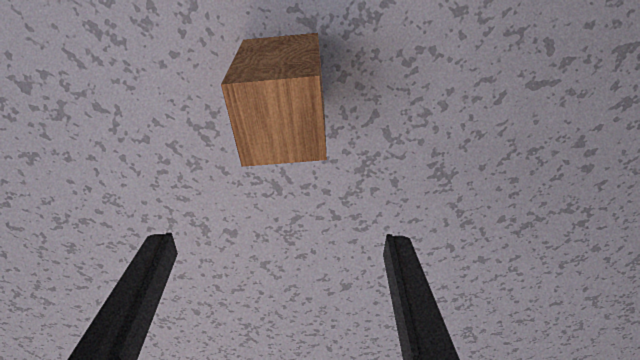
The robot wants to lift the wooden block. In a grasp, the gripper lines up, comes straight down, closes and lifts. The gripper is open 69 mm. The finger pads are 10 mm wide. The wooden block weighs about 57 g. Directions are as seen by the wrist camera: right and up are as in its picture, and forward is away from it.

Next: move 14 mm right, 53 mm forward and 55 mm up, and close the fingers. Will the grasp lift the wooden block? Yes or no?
No

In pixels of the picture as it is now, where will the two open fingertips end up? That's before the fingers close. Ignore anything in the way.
[247, 105] and [394, 107]

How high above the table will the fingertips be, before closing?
41 mm
